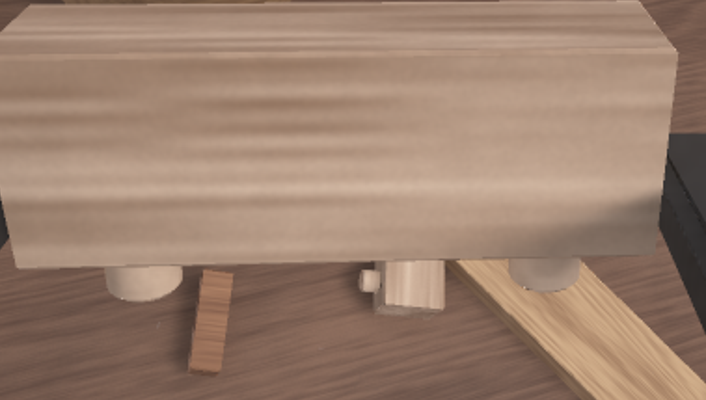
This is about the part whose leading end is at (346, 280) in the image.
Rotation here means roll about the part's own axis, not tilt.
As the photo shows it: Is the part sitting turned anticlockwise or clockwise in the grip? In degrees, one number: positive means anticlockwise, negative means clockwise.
2
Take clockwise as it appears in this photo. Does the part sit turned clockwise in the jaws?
No
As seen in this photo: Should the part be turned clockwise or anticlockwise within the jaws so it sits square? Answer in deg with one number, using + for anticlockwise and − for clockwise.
-2
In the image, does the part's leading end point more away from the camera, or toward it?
Away
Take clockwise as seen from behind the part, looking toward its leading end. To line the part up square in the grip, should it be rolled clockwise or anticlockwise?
Clockwise
